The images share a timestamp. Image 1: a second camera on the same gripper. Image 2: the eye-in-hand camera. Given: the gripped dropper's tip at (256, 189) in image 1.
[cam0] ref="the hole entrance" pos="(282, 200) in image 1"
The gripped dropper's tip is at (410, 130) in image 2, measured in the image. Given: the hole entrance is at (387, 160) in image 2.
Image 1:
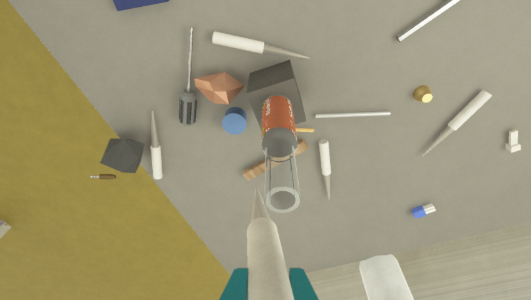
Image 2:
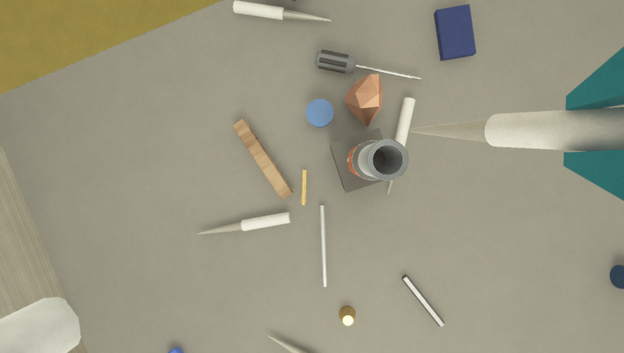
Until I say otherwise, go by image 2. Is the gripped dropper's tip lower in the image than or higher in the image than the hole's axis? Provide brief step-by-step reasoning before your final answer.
Leading end at (410, 130), hole at (387, 160)
Gap along the axis ≈ 2.5 mm
Pushed straight in, it lands at (409, 130)
Its miss has a component of 29.2 px up in the image
Scale that way ≈ 1.85 px/mm
Offset = 29.2 / 1.85 = 15.8 mm
Final answer: higher

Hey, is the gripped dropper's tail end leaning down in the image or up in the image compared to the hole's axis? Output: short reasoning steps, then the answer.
Leading end at (410, 130)
50 mm back along its center line: (489, 130)
If it were straight, that would be at (443, 118)
The difference has a component of 11.0 px down in the image
At about 2.58 px/mm, that's 11.0 / 2.58 = 4.3 mm
Its tail end leans asin(4.3 / 50) = 5° that way, so its leading end points up in the image
Final answer: down

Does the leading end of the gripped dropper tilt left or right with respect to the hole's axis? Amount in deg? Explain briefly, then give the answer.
Leading end at (410, 130)
50 mm back along its center line: (489, 130)
If it were straight, that would be at (443, 118)
The difference has a component of 50.6 px right
At about 2.61 px/mm, that's 50.6 / 2.61 = 19.4 mm
Its tail end leans asin(19.4 / 50) = 23° that way, so its leading end points left
Final answer: 23° left

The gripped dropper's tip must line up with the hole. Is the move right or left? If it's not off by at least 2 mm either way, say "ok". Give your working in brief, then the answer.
Leading end at (410, 130), hole at (387, 160)
Gap along the axis ≈ 2.5 mm
Pushed straight in, it lands at (409, 130)
Its miss has a component of 21.8 px right
Scale that way ≈ 1.86 px/mm
Offset = 21.8 / 1.86 = 11.7 mm
Final answer: left
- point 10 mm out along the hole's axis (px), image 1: (283, 212)
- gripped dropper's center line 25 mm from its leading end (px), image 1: (258, 205)
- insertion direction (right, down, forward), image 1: [0.00, -0.56, 0.83]
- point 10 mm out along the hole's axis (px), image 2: (391, 159)
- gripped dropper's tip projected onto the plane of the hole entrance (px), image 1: (256, 186)
